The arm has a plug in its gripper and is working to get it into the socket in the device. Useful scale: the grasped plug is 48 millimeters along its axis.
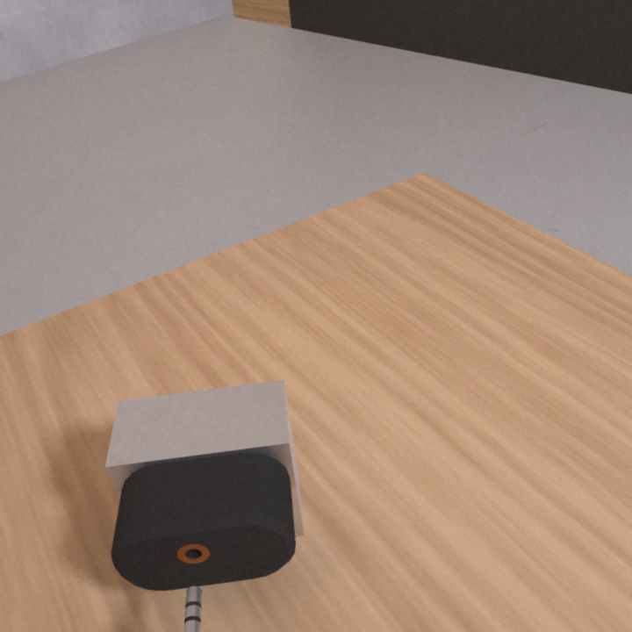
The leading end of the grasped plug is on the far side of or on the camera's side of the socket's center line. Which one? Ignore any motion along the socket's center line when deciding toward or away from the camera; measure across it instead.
Far side
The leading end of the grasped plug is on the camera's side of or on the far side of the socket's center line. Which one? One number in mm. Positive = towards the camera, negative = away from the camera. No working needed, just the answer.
-2
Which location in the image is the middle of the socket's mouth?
[193, 553]
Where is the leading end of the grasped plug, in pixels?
[194, 588]
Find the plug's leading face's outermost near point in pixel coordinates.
[194, 585]
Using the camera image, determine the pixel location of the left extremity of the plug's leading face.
[188, 588]
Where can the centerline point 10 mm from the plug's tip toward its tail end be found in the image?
[192, 630]
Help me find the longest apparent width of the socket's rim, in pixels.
17 px
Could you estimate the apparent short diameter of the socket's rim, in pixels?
10 px
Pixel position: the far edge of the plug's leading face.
[193, 592]
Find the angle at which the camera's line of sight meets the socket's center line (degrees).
56°
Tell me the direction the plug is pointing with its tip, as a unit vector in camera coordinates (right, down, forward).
[-0.11, -0.56, 0.82]
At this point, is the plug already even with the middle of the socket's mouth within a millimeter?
No
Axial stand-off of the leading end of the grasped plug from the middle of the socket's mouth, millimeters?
8 mm
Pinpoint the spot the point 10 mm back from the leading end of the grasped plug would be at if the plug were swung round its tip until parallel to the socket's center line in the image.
[191, 631]
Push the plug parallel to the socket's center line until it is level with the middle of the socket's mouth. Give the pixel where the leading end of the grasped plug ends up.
[195, 559]
